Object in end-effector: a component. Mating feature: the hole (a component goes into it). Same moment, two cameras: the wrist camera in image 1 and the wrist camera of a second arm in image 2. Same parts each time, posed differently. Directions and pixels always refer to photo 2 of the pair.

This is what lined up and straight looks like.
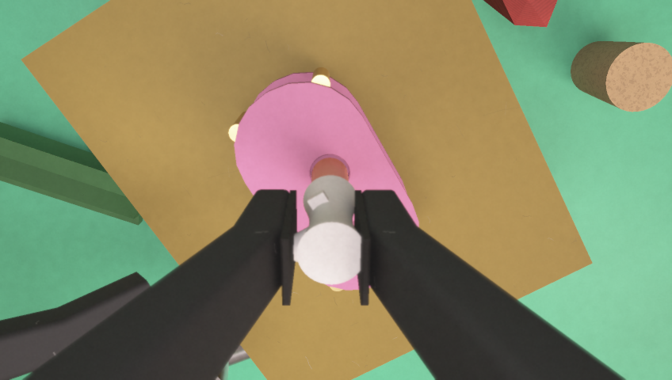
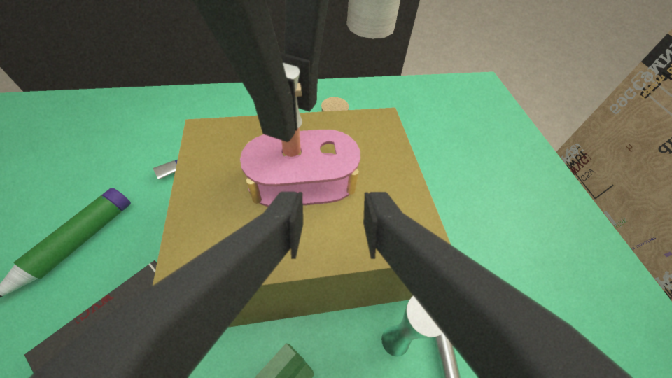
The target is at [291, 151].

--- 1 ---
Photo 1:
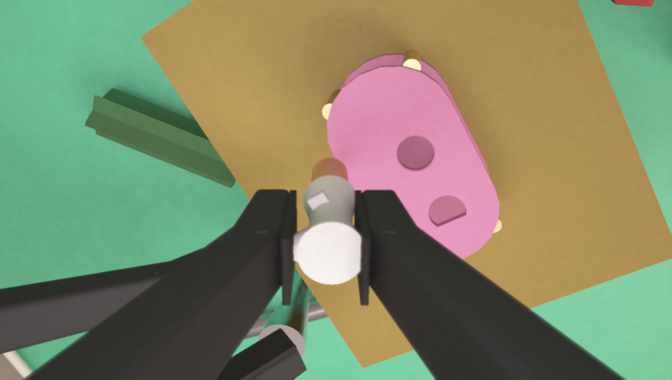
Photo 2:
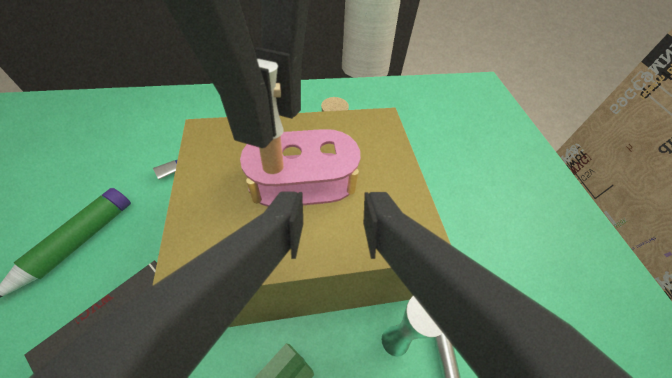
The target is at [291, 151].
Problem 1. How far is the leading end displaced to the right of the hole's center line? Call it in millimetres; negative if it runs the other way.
-10.3

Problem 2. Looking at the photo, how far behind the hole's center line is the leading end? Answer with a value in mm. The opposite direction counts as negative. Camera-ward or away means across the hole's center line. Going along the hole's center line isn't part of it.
-20.6

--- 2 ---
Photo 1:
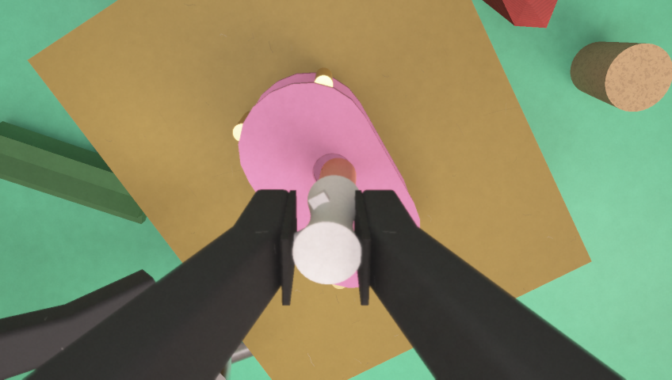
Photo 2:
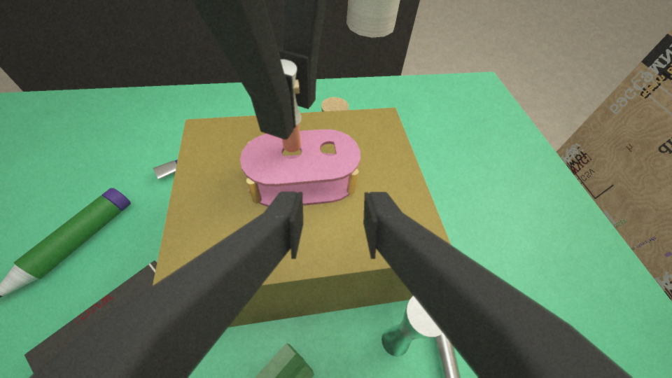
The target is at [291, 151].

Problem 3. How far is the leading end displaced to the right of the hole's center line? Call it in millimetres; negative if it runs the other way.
0.5

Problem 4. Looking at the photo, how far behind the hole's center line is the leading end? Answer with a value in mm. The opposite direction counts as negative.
1.5

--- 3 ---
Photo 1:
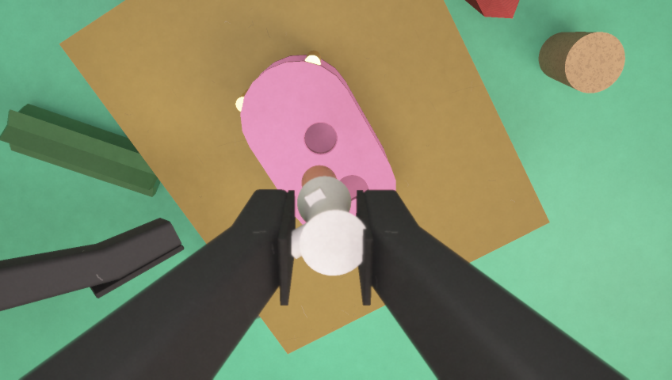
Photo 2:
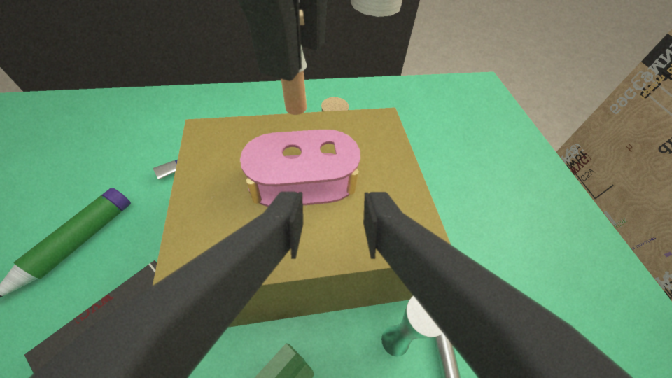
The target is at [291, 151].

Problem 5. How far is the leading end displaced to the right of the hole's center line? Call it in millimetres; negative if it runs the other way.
3.9

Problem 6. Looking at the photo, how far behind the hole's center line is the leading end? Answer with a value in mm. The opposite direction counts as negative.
-2.3

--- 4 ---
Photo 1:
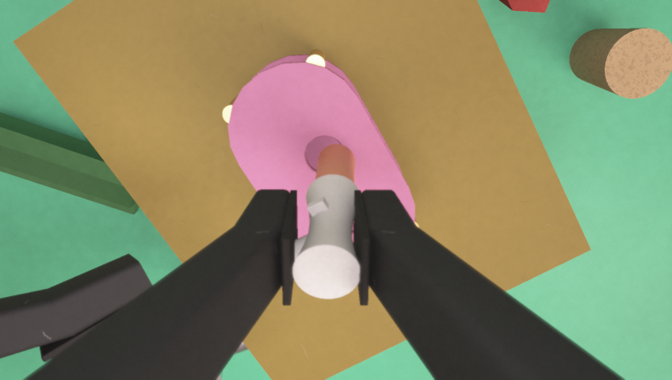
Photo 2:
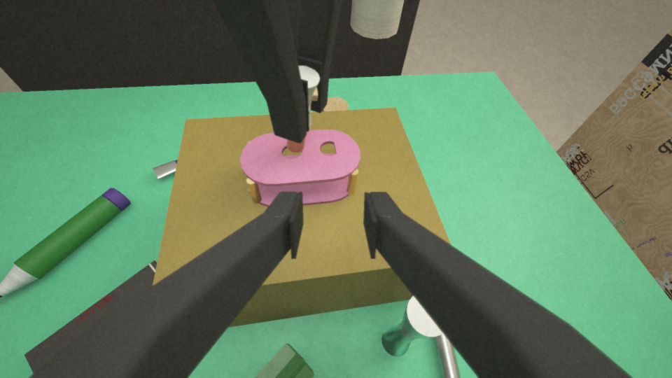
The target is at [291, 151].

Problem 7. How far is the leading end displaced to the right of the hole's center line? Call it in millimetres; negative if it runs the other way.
2.2

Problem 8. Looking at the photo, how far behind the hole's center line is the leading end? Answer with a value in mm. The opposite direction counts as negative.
2.4

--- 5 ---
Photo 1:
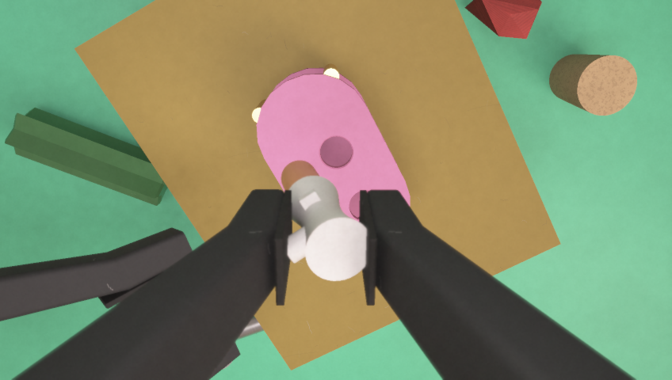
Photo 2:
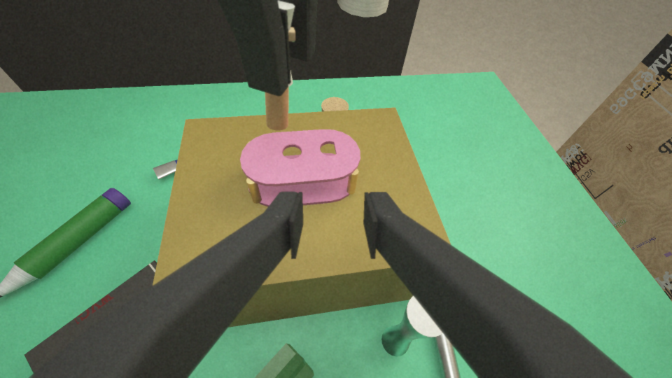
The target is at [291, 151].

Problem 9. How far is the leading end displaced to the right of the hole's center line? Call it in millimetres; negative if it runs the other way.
-5.5

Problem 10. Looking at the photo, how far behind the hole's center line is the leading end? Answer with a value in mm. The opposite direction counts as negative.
-9.2
